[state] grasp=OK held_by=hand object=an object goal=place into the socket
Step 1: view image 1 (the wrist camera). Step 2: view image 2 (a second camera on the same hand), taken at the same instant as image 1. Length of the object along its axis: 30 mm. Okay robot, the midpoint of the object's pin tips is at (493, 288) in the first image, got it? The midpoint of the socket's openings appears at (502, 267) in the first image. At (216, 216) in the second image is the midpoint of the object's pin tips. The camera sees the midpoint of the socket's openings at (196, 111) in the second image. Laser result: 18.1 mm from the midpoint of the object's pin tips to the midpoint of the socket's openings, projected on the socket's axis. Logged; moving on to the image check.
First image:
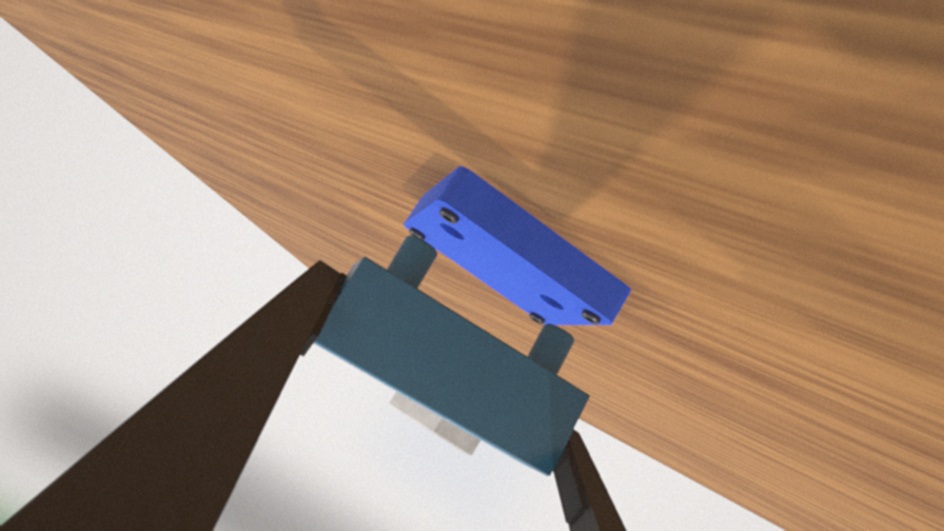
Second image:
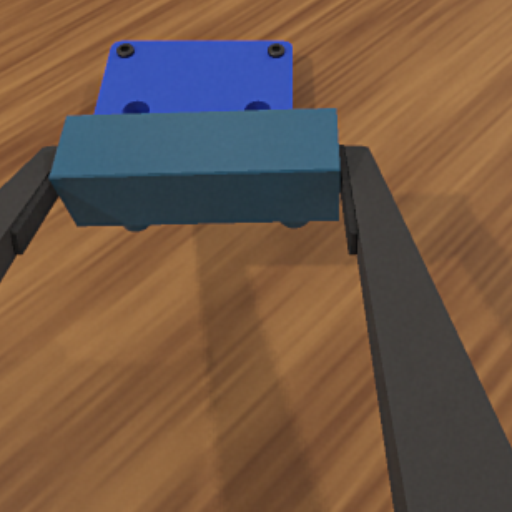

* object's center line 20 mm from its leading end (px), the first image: (450, 365)
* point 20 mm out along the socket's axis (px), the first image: (468, 323)
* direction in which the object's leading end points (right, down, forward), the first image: [0.48, -0.85, 0.22]
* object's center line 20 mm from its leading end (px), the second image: (204, 169)
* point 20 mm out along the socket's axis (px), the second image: (189, 66)
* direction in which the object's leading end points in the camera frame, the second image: [0.04, 0.63, 0.77]
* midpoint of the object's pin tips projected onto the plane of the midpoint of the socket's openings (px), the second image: (222, 252)
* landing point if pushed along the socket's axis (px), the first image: (533, 223)
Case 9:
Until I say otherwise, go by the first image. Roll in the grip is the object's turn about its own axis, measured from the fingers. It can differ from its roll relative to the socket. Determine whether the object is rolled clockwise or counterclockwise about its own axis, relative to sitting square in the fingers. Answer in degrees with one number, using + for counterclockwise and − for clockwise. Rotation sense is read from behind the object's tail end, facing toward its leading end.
0
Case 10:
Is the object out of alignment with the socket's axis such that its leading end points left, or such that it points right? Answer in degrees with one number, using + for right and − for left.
-3
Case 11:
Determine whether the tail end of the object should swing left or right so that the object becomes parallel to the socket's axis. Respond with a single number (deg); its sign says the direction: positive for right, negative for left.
-3
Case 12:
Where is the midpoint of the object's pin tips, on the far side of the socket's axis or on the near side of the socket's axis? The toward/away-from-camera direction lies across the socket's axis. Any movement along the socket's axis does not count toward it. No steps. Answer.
near side
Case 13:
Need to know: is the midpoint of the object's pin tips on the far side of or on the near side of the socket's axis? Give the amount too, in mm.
50.1 mm to the near side
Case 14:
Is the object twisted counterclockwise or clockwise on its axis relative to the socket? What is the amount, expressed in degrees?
0 deg
